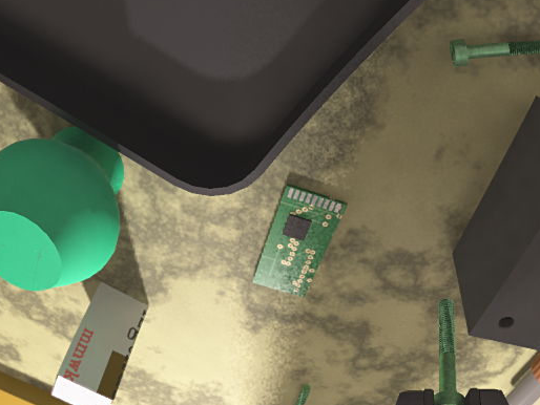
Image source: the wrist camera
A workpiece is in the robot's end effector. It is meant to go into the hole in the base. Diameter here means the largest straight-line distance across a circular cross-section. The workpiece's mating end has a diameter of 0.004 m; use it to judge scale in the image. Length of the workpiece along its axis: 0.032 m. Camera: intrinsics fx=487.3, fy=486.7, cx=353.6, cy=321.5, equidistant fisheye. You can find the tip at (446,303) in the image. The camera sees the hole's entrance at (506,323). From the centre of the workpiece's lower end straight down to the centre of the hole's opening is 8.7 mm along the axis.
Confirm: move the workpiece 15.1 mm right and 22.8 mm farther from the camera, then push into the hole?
Not yet. Tilt the workpiece's rear end 5.5° right, pivoting on its tip. Then make that move, and guide it straight in.
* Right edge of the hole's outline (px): (514,321)
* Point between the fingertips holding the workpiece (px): (447,396)
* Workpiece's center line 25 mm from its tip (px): (447,385)
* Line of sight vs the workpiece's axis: 46.7°
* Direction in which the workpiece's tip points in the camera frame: [0.10, -0.75, 0.65]
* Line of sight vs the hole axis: 49.6°
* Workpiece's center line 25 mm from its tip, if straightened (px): (458,384)
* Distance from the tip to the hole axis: 27.4 mm
